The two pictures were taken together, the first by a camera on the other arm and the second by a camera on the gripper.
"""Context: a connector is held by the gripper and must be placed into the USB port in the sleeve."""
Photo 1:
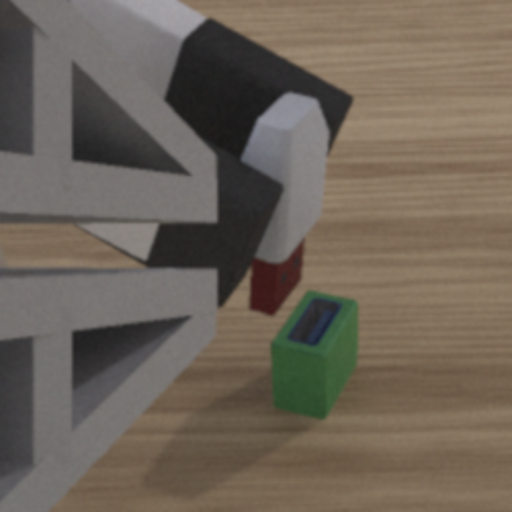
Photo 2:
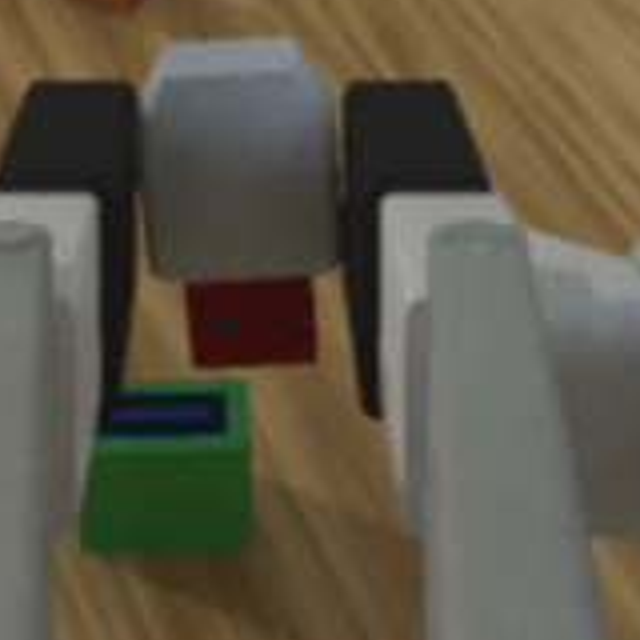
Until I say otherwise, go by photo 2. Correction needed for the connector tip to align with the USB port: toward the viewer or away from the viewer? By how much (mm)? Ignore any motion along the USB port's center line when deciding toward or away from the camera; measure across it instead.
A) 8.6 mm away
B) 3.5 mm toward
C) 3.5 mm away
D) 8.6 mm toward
C

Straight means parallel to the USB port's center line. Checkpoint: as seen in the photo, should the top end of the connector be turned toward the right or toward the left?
right

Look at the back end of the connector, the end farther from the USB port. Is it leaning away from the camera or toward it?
Away

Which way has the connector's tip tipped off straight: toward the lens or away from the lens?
Toward the lens, by 5°.

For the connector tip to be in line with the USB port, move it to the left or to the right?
left

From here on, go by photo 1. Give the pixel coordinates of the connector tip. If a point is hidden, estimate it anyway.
[275, 294]

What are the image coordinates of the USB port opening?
[315, 321]

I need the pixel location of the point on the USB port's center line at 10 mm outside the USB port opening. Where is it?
[314, 274]

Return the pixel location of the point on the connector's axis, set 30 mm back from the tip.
[286, 131]

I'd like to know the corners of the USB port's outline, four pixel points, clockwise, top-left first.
[315, 298], [340, 304], [315, 344], [288, 338]

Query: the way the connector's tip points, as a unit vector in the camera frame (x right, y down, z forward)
[-0.06, 0.84, 0.54]

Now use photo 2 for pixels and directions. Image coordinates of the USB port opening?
[161, 414]

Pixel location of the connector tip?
[255, 352]

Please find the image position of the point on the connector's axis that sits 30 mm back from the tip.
[232, 89]

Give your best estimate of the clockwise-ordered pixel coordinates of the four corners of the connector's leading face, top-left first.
[193, 340], [317, 333], [319, 365], [191, 372]

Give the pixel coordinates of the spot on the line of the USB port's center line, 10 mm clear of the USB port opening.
[156, 342]

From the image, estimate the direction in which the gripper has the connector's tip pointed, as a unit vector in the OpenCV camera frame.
[0.07, 0.89, 0.45]

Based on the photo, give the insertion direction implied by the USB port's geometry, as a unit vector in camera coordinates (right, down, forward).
[0.03, 0.86, 0.52]

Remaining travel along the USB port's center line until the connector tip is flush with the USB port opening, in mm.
11.5 mm

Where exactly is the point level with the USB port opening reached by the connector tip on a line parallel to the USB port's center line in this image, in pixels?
[257, 436]

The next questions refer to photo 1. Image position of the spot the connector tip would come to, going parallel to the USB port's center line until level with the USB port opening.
[277, 349]
